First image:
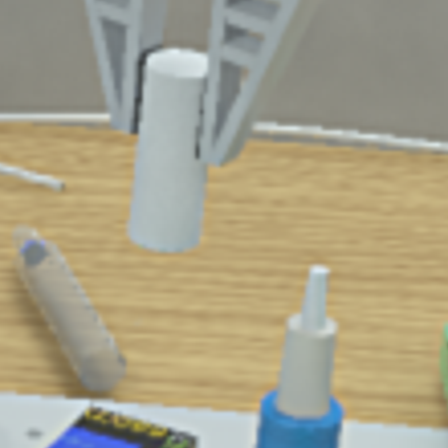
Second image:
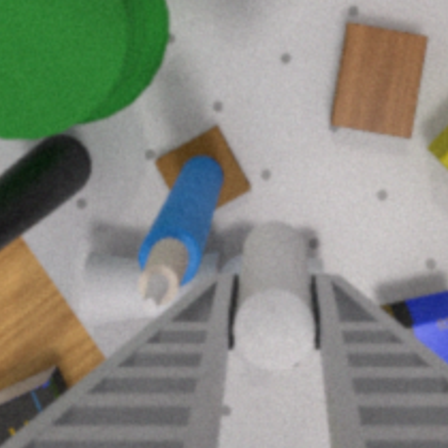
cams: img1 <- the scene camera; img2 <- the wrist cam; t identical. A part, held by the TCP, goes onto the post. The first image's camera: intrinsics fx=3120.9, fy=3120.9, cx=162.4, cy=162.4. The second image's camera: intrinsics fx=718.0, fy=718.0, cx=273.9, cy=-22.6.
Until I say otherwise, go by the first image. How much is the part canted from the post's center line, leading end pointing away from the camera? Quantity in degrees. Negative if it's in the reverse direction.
-1
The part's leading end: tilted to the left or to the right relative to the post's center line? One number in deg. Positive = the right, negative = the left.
0
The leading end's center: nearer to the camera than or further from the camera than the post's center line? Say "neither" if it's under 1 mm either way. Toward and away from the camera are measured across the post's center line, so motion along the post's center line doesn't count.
further
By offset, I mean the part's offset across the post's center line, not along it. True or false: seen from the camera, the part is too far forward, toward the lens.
False
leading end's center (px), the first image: (163, 237)
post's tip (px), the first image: (319, 269)
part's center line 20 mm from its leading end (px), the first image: (175, 133)
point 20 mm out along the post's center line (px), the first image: (331, 165)
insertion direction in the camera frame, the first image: [-0.09, 0.91, 0.41]
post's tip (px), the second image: (149, 306)
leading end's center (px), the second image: (274, 251)
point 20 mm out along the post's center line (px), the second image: (130, 355)
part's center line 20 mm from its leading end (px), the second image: (274, 294)
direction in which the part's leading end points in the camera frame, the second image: [0.00, 0.01, 1.00]
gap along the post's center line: 1 mm
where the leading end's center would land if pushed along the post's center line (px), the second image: (274, 249)
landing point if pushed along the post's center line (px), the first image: (163, 243)
